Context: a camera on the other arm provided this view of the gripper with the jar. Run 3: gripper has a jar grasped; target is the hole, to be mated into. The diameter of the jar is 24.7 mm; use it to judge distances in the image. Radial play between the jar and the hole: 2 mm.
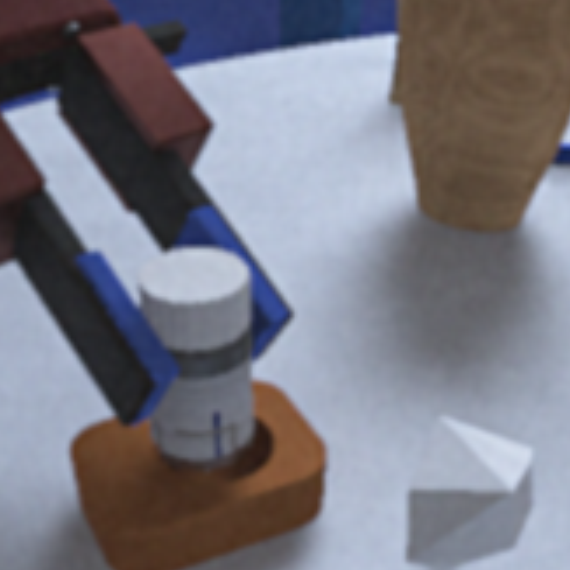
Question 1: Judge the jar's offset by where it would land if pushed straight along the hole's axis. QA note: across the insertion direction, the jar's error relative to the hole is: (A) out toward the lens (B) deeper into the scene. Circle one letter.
A
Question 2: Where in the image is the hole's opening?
(217, 443)
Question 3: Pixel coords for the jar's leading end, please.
(202, 441)
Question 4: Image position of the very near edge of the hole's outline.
(220, 483)
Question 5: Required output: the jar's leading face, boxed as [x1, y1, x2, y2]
[160, 415, 244, 470]
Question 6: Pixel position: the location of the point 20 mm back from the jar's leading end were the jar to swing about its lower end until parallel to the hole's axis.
(198, 376)
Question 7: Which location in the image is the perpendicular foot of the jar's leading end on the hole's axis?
(217, 433)
